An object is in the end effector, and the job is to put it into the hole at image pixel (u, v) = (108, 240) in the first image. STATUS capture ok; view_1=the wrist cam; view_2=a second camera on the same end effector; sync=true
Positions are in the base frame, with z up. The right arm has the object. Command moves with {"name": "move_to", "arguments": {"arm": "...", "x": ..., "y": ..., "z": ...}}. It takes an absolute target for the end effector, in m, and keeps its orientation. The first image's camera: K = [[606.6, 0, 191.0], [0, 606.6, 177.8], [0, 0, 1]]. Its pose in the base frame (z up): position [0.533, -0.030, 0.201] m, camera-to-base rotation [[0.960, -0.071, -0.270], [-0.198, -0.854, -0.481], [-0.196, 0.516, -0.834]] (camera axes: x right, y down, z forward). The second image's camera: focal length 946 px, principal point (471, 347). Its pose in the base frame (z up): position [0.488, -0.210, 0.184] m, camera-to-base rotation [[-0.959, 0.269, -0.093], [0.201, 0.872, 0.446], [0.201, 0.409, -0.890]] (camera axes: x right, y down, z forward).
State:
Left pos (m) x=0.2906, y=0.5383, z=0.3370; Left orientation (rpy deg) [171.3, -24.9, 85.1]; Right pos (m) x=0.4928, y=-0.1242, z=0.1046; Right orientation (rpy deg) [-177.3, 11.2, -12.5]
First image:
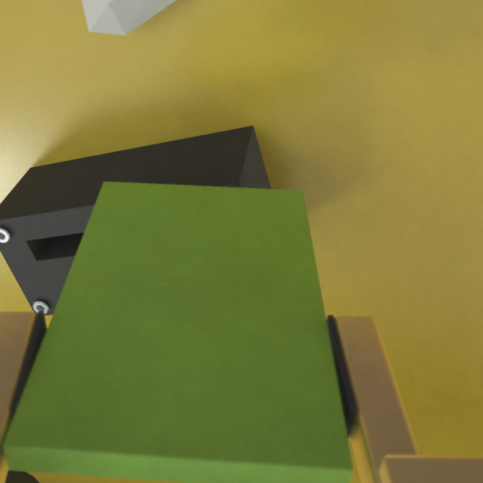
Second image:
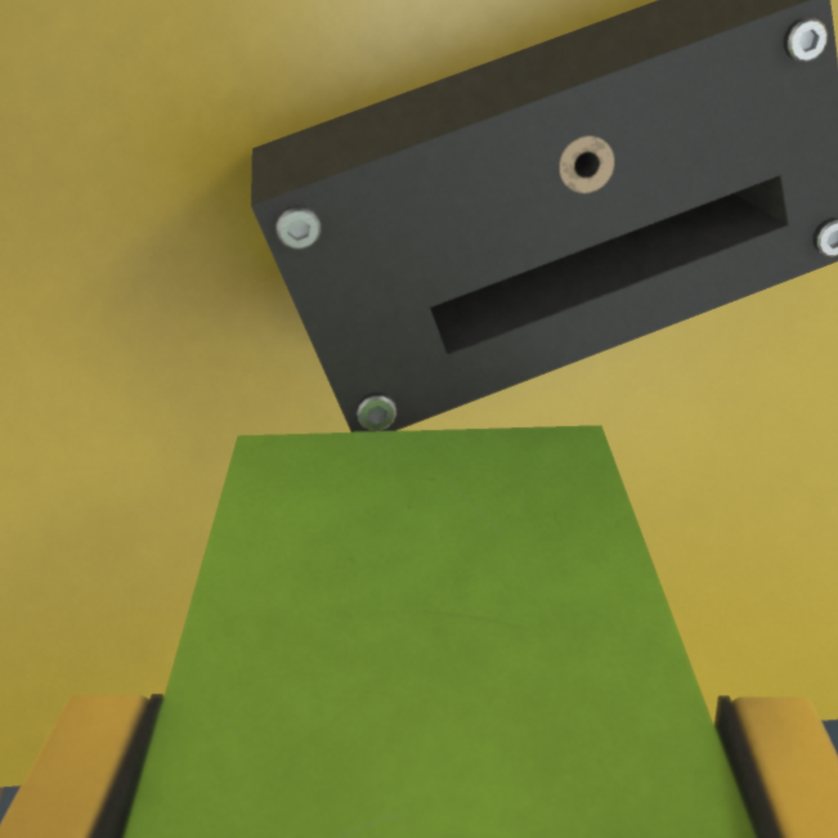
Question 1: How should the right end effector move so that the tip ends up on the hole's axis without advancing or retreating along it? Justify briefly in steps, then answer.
Now at x=0.4928, y=-0.1242, z=0.1046
Move by x=-0.0395, y=-0.0201, z=0.0000
x: 0.4928 - 0.0395 = 0.4533
y: -0.1242 - 0.0201 = -0.1443
z: 0.1046 + 0.0000 = 0.1046
Answer: {"name": "move_to", "arguments": {"arm": "right", "x": 0.4533, "y": -0.1443, "z": 0.1046}}
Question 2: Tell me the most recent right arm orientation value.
[-177.3, 11.2, -12.5]
